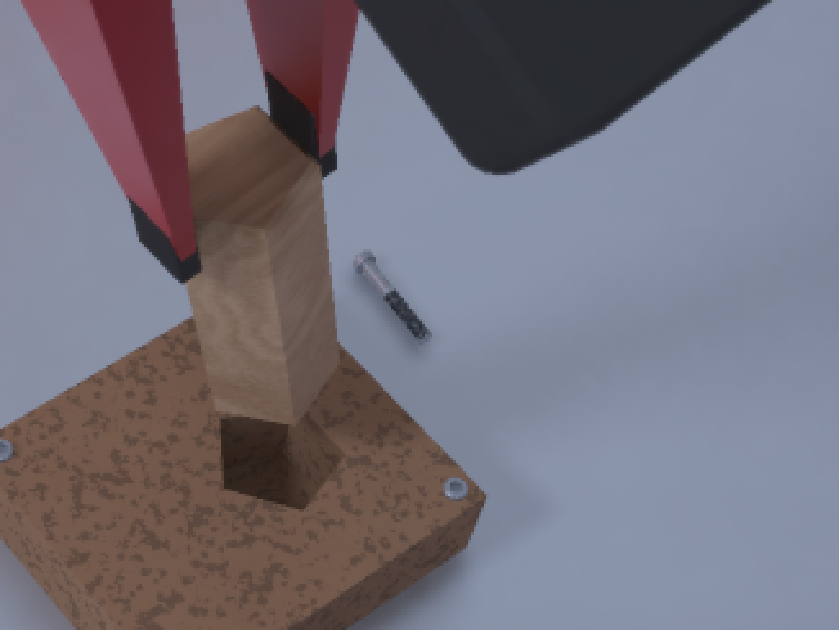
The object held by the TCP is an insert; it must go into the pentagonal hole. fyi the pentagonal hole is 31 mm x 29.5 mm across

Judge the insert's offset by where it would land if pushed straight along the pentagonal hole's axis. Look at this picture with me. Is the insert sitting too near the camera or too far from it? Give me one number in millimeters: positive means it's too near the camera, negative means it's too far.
-5 mm

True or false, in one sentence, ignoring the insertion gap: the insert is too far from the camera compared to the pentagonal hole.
True, it is too far from the camera.

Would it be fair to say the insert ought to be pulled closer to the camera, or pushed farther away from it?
pulled

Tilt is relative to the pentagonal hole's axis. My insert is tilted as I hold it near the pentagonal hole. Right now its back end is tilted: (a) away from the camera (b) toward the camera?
b

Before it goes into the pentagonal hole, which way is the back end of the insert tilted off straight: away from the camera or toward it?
The back end is tilted 9° toward the camera.

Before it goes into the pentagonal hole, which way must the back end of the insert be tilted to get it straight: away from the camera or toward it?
The back end must be tilted 9° away from the camera.

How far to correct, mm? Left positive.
-5 mm

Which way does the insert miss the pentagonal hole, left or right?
left

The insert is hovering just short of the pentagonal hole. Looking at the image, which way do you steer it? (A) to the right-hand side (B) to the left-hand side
A

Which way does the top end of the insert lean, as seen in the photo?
Left
